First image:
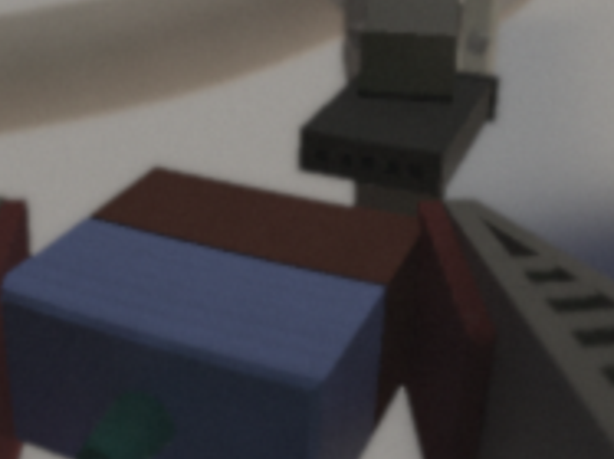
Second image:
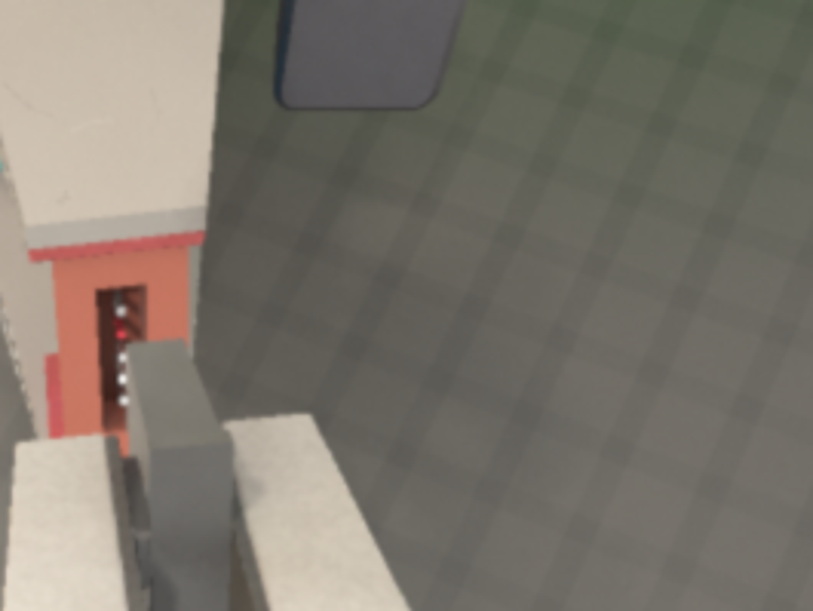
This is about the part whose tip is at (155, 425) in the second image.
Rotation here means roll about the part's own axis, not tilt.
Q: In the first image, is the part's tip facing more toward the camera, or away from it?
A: Toward
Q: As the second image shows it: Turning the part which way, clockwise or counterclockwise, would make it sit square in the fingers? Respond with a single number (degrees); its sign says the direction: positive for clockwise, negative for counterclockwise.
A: 0
